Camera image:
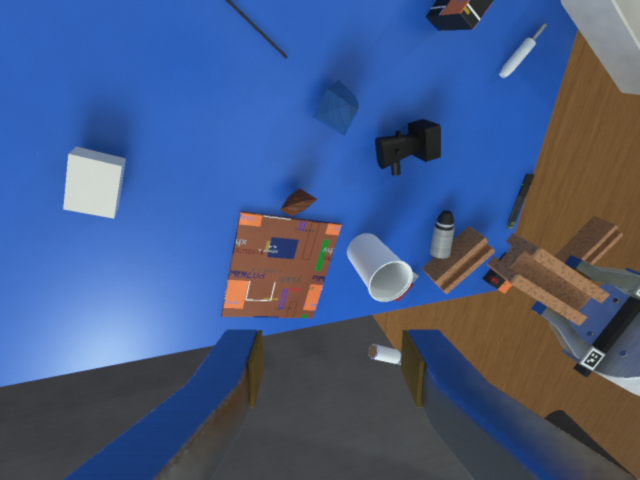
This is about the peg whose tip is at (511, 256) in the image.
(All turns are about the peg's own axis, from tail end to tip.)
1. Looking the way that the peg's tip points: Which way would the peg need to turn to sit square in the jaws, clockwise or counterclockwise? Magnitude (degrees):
Clockwise, 7°

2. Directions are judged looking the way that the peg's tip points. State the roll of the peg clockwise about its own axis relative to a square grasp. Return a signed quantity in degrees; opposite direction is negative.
-7

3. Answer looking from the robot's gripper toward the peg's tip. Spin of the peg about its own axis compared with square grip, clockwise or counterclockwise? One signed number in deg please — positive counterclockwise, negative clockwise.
+7
